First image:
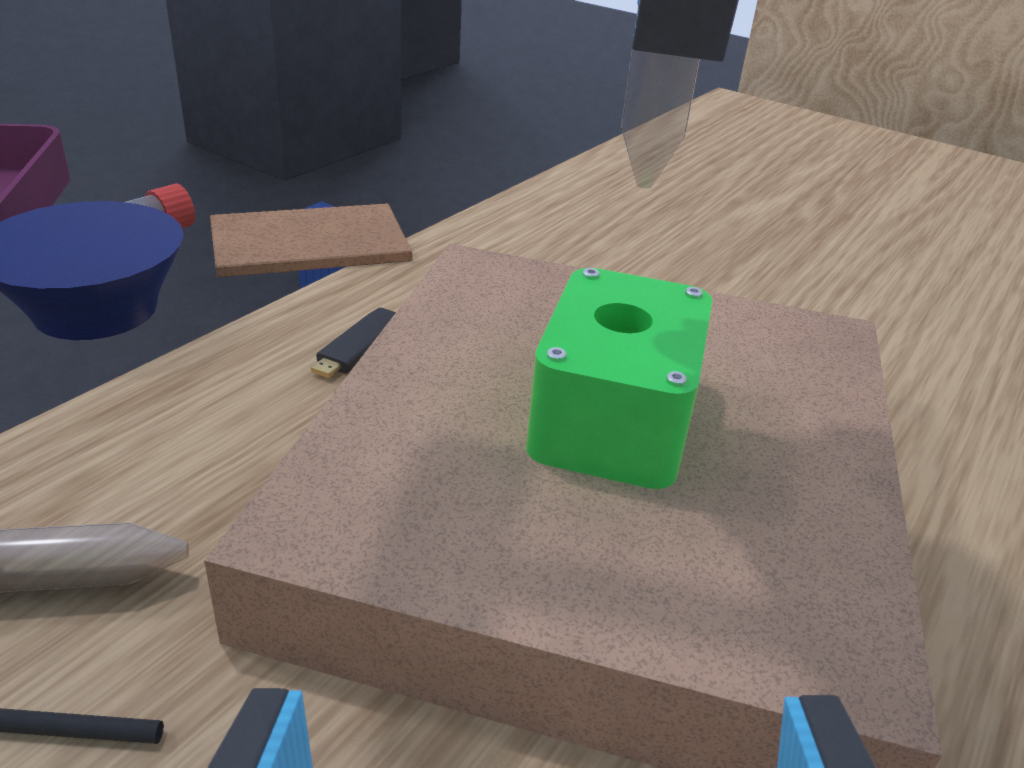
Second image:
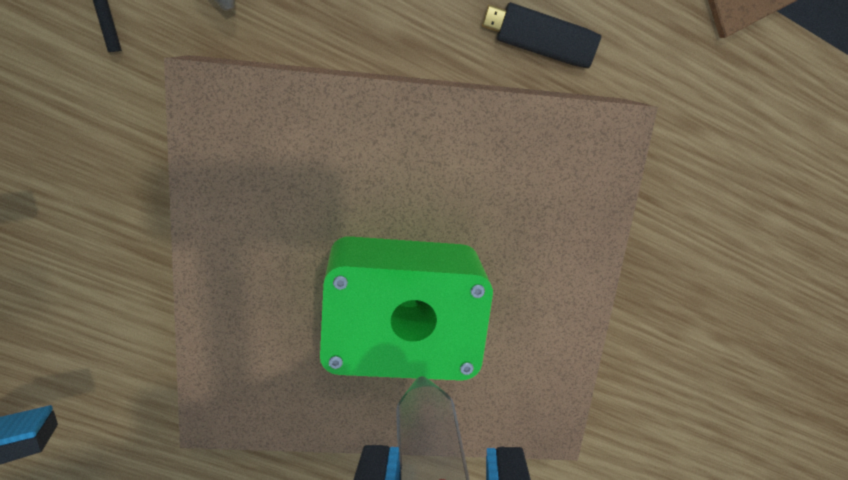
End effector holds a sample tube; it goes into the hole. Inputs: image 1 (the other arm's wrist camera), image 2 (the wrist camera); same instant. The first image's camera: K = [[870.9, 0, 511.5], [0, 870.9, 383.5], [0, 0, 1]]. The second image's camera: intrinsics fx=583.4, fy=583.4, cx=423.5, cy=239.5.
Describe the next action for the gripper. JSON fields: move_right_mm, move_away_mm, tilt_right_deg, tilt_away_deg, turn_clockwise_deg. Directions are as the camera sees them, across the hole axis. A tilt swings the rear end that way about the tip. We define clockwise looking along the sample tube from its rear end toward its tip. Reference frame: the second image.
{"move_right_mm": 0.0, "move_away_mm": 0.2, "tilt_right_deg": 0, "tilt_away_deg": 0, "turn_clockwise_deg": 0}
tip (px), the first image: [644, 185]
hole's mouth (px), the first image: [623, 317]
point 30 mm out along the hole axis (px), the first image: [640, 214]
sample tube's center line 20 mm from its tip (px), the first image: [657, 103]
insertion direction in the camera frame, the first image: [-0.07, 0.82, 0.57]
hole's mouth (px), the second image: [413, 321]
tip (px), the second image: [421, 382]
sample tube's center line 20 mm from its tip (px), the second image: [427, 427]
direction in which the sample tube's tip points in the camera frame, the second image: [-0.07, -0.33, 0.94]
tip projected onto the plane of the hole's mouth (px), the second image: [413, 320]
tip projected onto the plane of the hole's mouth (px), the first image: [622, 317]
